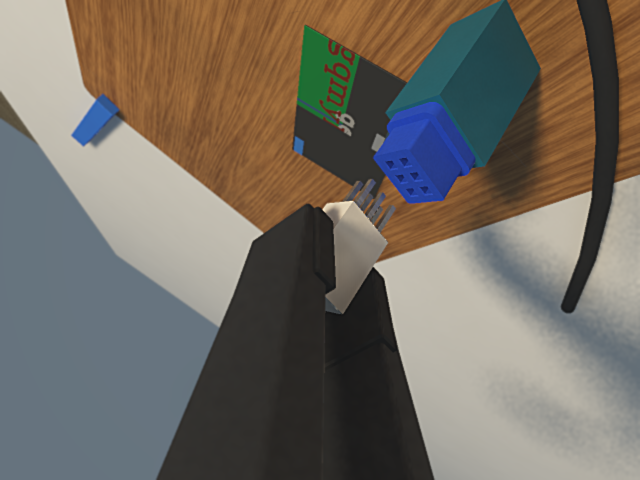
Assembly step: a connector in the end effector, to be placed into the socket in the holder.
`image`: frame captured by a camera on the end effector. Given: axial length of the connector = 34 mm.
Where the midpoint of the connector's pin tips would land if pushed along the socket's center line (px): (382, 185)
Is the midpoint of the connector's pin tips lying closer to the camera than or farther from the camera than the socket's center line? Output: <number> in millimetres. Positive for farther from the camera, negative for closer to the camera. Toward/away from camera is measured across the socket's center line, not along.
10
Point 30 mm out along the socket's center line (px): (350, 267)
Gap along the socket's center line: 4 mm
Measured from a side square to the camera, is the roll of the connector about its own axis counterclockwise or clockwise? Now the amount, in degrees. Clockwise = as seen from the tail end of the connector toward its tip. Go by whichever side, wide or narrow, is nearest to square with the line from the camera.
Clockwise, 32 degrees
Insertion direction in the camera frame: [0.53, -0.75, 0.38]
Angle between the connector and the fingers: 43 degrees
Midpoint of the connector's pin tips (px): (376, 194)
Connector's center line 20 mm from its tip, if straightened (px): (339, 249)
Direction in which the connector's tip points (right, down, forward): [0.53, -0.75, 0.38]
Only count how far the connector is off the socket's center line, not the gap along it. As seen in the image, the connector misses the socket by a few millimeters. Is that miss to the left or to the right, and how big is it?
To the left, 5 mm
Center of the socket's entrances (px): (408, 178)
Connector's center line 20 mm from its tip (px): (339, 249)
